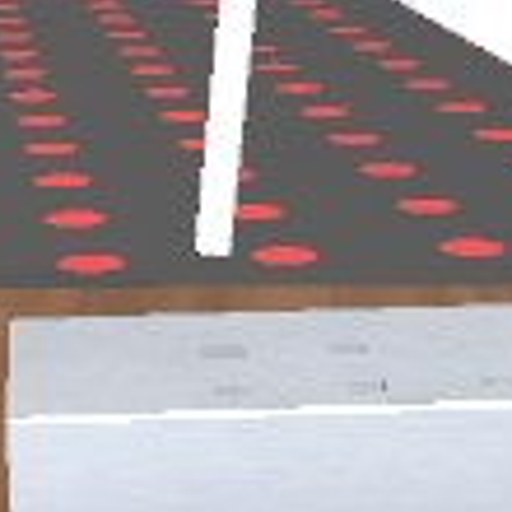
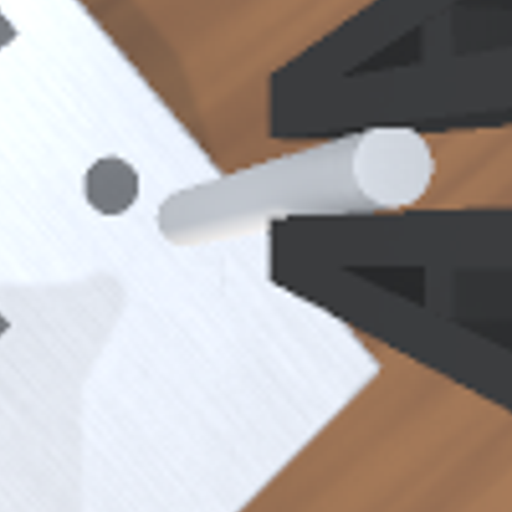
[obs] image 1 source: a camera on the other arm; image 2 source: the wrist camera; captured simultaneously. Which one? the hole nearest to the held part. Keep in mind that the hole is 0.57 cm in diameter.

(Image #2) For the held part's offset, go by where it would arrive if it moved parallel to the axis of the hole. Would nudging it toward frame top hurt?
No
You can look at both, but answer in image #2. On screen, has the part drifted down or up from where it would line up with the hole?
Down
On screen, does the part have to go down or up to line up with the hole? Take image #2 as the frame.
Up
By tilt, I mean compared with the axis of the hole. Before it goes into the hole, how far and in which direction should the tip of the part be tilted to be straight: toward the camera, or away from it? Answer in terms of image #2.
8° toward the camera
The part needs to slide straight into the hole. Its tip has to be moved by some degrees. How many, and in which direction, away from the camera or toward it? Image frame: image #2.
8 degrees, toward the camera.
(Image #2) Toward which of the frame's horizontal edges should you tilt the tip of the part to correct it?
Toward the top edge
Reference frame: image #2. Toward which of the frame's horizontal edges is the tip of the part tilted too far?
Toward the bottom edge
